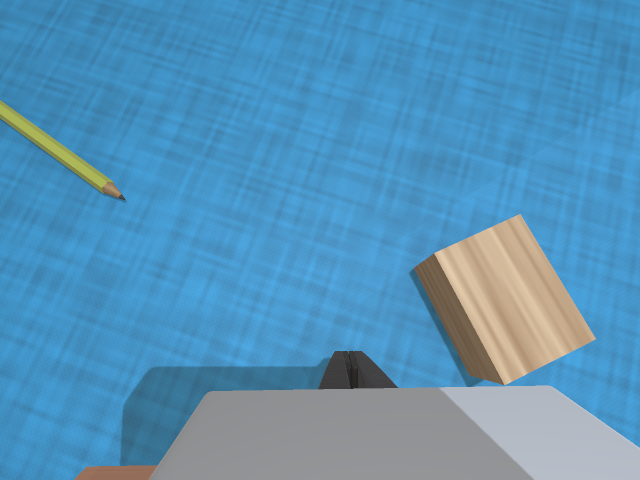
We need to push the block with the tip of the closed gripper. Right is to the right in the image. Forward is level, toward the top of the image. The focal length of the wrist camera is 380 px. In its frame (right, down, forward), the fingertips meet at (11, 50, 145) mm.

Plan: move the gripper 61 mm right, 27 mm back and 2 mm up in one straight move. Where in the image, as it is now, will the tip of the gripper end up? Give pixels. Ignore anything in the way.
(520, 452)

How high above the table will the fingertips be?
28 mm

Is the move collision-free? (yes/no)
yes
